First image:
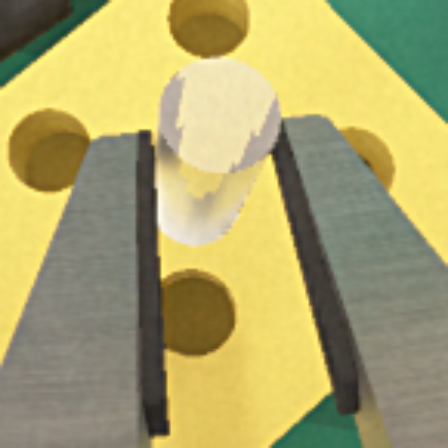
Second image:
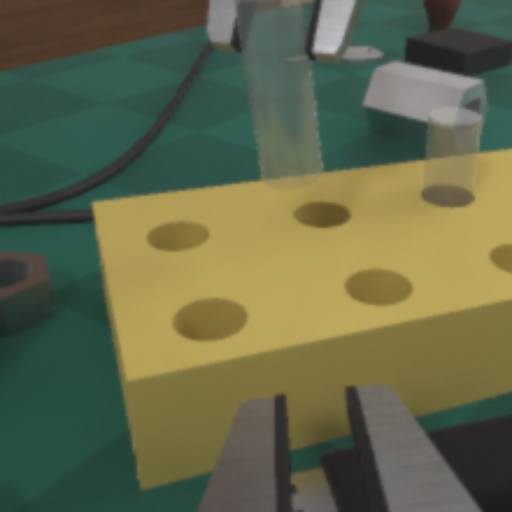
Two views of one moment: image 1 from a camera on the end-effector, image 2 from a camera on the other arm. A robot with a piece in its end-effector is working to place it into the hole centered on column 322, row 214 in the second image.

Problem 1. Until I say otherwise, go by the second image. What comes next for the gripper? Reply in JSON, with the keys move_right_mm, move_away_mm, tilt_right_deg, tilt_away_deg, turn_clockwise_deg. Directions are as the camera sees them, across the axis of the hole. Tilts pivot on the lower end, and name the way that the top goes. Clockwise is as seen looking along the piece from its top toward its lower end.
{"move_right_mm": 6.4, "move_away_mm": 13.1, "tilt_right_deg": 7, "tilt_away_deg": 3, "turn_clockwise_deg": 0}
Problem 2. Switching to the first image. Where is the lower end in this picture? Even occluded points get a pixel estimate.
x=194, y=202
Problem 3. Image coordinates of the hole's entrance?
x=191, y=313
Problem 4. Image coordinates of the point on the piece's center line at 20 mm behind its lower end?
x=206, y=162
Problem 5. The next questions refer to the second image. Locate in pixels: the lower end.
x=293, y=177
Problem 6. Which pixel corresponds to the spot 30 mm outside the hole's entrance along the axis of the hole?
x=324, y=87
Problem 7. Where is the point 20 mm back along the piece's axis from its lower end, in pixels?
x=280, y=84
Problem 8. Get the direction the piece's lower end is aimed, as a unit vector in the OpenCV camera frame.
[0.07, 0.86, 0.50]
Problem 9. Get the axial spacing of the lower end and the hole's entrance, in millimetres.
15.1
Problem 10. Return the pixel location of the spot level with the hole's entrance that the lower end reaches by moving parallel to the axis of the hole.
x=293, y=242
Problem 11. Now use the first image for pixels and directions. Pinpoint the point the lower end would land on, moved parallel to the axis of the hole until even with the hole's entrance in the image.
x=196, y=216
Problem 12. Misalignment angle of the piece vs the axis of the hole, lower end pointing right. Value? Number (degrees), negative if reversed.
-5
